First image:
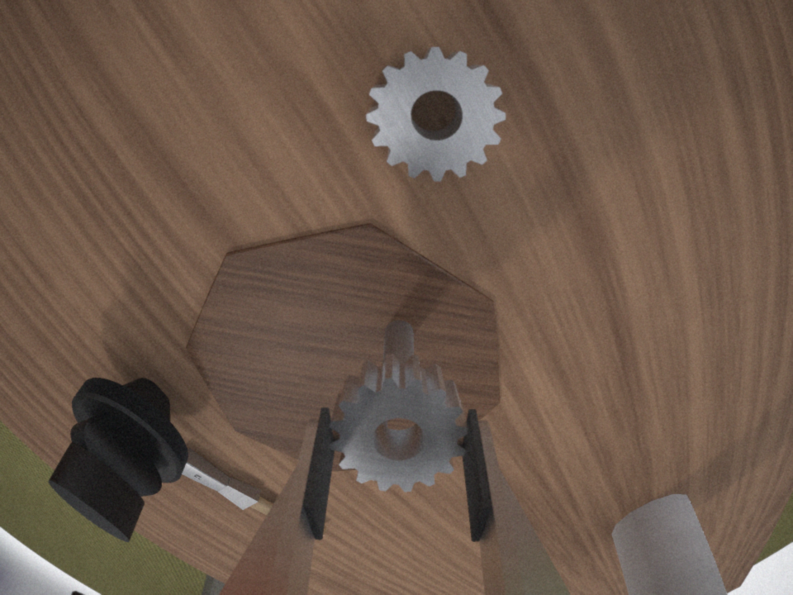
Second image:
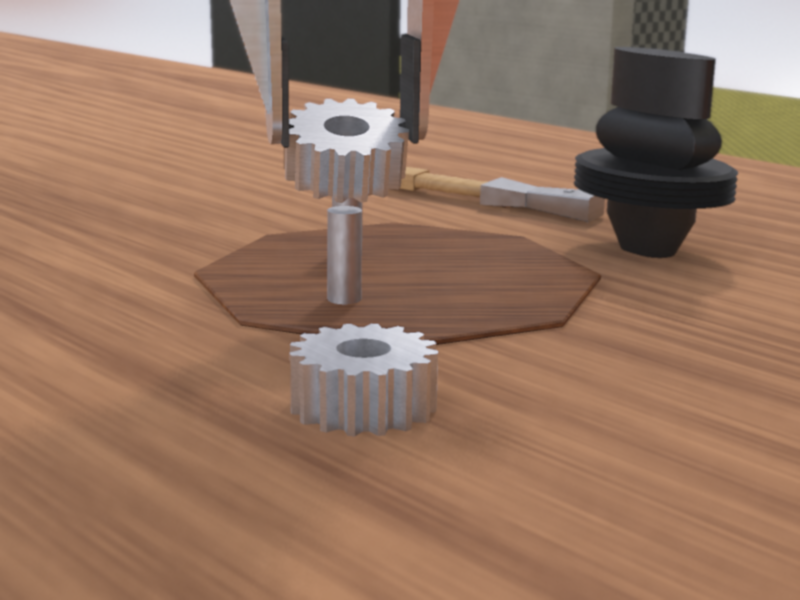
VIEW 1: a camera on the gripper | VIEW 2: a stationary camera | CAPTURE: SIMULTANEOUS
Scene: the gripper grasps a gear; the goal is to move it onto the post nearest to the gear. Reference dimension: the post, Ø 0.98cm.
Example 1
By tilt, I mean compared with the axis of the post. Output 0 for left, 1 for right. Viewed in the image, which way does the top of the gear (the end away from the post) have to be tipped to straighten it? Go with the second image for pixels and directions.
0
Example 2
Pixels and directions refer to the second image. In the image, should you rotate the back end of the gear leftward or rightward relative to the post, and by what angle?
Leftward, 2°
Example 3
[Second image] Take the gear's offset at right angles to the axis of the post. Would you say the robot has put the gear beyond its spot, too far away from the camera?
No
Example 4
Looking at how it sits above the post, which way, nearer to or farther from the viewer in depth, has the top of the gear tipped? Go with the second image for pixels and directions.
Toward the viewer
